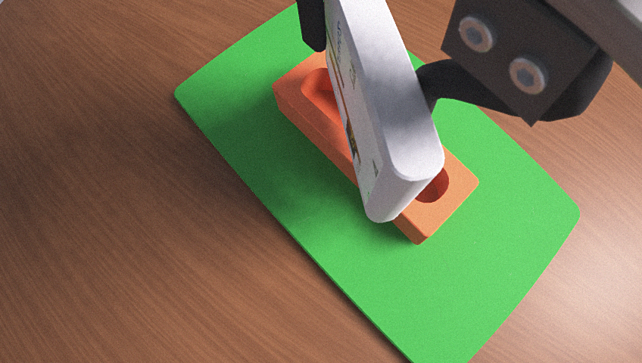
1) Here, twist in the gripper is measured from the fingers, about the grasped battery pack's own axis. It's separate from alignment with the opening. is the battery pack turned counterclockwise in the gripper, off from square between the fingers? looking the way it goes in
no
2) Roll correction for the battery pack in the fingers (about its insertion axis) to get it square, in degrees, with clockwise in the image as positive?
-30°
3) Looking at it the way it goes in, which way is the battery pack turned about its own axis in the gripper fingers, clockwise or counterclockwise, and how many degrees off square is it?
30° clockwise
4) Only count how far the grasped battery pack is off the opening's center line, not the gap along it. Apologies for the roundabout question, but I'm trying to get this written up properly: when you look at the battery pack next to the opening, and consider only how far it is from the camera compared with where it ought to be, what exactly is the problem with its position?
It's too close to the camera
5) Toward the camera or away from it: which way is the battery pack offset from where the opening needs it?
Toward
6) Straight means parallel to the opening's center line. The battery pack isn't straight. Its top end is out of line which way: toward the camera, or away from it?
toward
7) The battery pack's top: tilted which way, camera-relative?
Toward the camera.
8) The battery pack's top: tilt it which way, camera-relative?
Away from the camera.
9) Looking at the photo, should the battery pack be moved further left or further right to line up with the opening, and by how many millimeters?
Further right, 3.8 mm
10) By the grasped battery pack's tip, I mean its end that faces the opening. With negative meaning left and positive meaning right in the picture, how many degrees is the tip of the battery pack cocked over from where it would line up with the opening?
-2°
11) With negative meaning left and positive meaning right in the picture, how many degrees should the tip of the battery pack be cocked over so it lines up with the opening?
2°
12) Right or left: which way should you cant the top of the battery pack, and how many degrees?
Left, 2 degrees
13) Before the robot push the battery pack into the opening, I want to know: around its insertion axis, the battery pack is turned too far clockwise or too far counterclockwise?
Too far clockwise
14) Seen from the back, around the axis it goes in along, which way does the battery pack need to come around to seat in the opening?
Counterclockwise
